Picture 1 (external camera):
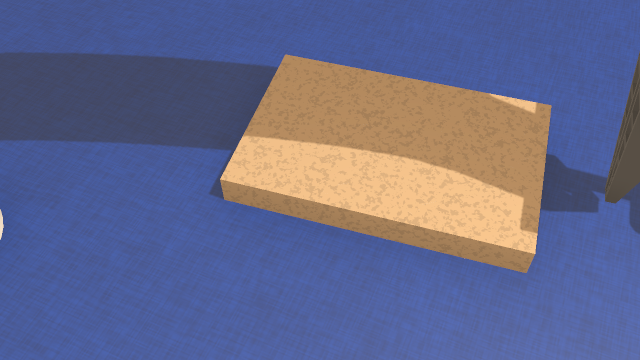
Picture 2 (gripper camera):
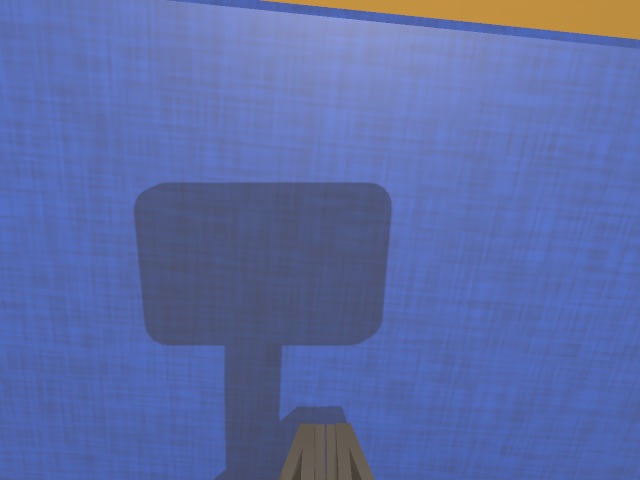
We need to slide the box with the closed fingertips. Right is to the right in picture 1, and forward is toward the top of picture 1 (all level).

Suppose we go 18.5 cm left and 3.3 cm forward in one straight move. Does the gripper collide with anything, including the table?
Yes
